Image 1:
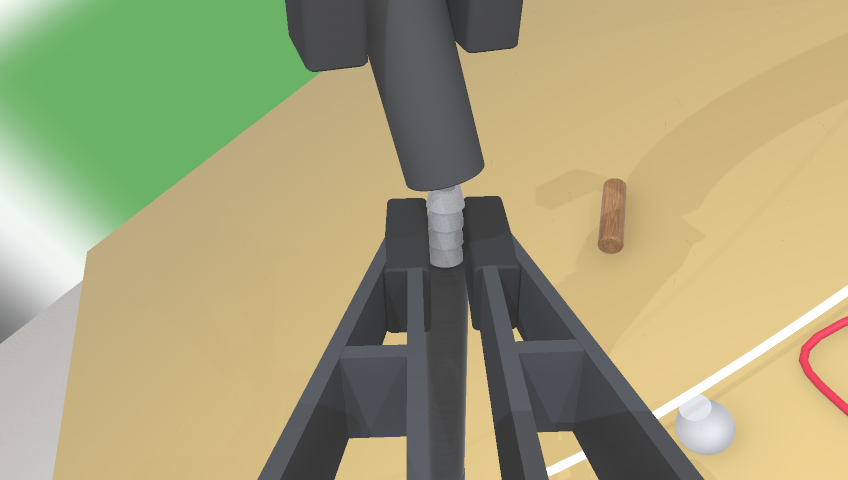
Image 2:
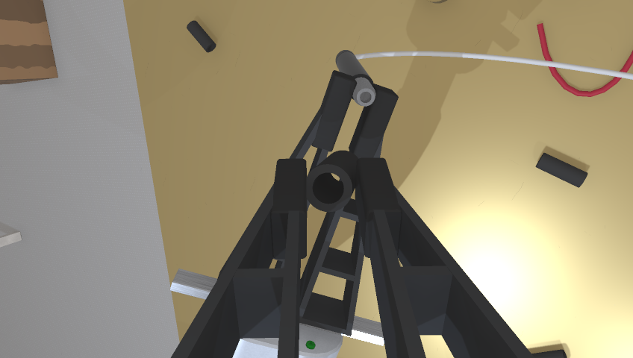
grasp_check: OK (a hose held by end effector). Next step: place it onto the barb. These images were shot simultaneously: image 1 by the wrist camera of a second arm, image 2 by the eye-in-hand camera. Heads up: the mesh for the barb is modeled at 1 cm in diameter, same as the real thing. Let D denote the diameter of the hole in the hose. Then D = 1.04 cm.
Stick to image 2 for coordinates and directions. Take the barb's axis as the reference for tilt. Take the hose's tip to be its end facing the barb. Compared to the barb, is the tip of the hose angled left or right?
Right.
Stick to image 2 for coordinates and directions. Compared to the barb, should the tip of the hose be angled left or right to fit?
Left.
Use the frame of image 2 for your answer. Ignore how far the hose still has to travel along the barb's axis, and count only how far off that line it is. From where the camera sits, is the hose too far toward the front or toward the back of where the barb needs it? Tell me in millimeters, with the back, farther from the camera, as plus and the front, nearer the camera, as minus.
+21.6 mm
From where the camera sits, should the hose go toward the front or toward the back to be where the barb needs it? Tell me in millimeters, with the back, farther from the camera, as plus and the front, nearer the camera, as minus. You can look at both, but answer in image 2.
-21.6 mm
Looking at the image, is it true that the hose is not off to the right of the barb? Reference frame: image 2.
Yes
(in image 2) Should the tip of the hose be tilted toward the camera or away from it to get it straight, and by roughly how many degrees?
Toward the camera, 14.8°
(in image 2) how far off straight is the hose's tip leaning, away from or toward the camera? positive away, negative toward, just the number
+14.8°
